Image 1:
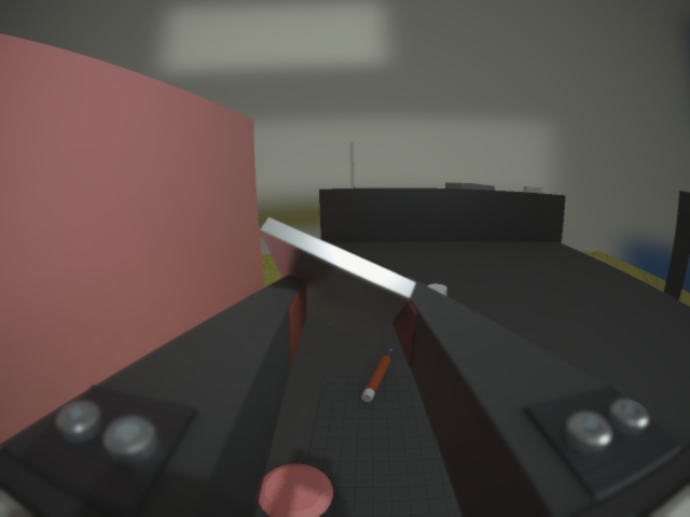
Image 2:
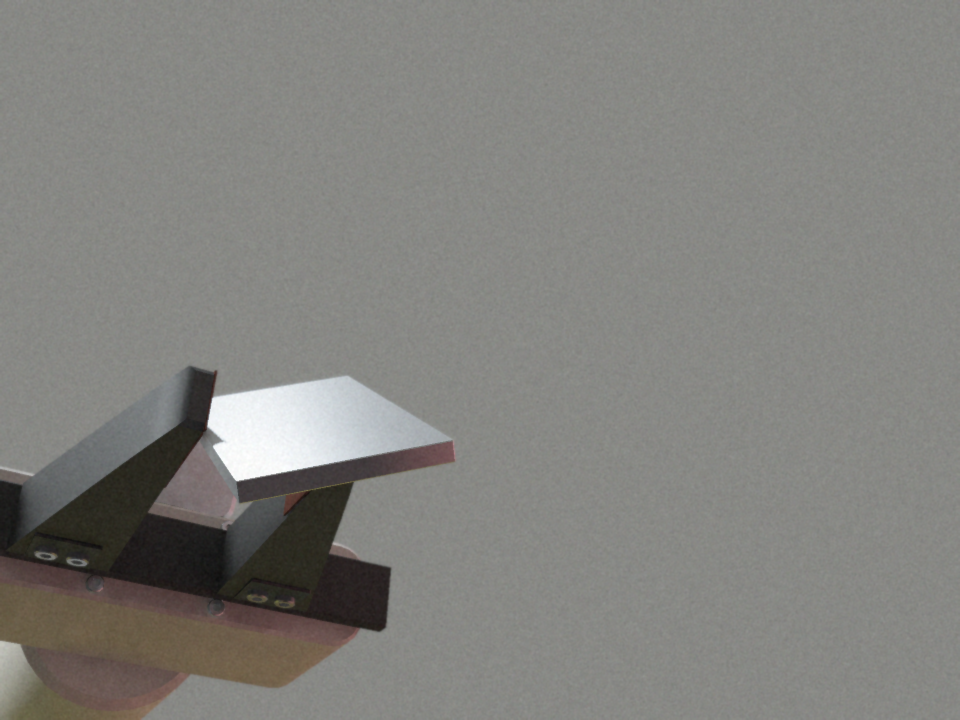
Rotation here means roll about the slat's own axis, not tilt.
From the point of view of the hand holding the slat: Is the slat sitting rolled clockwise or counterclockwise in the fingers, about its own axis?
clockwise
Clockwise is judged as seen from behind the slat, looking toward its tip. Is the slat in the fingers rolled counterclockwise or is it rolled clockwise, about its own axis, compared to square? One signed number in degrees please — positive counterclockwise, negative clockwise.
-25
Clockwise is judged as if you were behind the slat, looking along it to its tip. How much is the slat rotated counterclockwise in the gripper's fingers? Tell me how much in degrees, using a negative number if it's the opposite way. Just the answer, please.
-25
